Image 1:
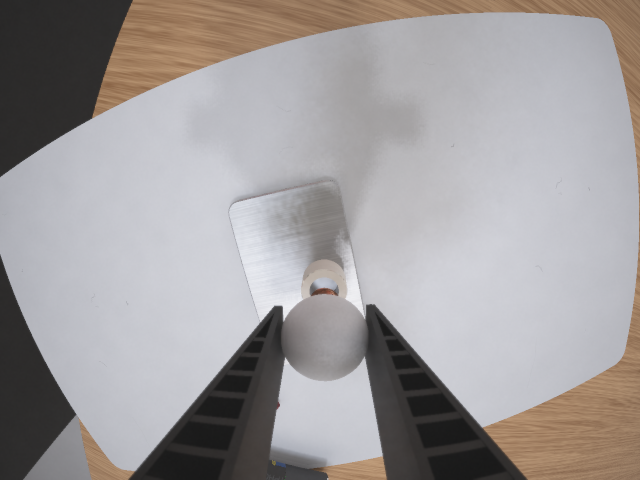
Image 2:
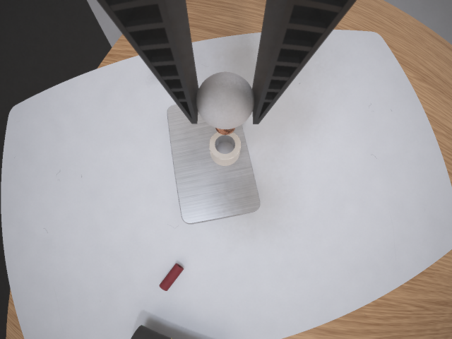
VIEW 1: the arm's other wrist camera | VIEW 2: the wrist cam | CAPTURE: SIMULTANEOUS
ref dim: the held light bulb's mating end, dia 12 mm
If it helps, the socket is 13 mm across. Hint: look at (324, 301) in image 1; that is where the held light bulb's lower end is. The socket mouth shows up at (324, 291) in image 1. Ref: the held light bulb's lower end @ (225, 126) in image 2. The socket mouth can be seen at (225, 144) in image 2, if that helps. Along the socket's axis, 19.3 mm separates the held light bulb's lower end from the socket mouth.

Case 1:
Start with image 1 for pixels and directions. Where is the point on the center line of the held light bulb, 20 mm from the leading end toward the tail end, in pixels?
(324, 326)
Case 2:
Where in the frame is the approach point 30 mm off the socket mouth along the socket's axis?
(324, 322)
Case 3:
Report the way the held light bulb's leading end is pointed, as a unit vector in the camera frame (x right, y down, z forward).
[0.01, -0.23, 0.97]
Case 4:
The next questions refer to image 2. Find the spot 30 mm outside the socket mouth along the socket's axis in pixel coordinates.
(225, 123)
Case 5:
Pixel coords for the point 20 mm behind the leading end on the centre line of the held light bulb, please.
(225, 108)
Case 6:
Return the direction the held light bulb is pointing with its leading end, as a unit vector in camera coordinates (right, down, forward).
[-0.01, 0.26, 0.97]
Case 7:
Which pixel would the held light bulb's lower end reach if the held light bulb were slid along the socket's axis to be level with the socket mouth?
(225, 138)
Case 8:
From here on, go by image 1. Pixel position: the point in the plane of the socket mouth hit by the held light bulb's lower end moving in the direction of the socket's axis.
(324, 283)
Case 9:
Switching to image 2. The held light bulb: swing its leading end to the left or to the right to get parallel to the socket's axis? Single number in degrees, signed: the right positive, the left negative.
0
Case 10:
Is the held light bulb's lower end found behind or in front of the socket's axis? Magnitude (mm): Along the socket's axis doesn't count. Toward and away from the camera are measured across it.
3.8 mm behind
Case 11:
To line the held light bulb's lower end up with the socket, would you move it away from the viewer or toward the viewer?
Toward
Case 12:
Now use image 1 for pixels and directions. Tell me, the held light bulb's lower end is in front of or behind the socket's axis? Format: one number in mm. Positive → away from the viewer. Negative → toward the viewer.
-3.8
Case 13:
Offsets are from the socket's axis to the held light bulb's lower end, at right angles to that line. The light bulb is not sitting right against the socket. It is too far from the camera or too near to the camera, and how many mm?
Too near to the camera, by 3.8 mm.
